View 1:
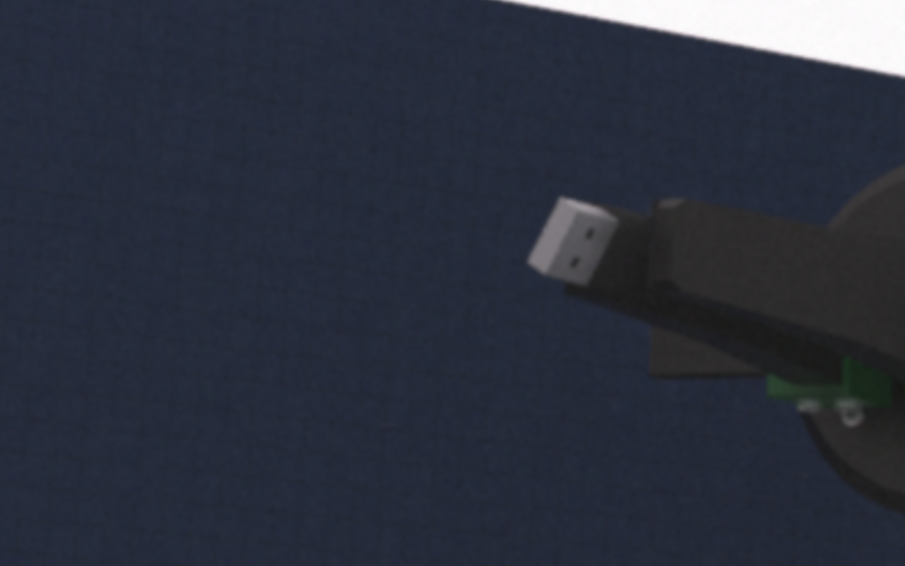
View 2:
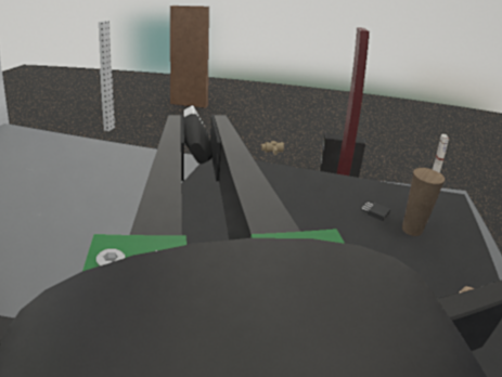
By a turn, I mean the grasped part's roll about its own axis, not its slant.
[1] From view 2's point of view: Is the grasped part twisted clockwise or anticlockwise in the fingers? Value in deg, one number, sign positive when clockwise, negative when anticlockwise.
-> -29.6

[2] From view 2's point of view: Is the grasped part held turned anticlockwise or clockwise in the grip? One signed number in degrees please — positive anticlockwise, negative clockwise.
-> 29.6

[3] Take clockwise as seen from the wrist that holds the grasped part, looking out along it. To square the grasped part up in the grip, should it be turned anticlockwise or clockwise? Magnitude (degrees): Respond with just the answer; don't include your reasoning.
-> 29.6 degrees clockwise

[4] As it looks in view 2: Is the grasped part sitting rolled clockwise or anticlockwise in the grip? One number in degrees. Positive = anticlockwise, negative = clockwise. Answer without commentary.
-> 29.6
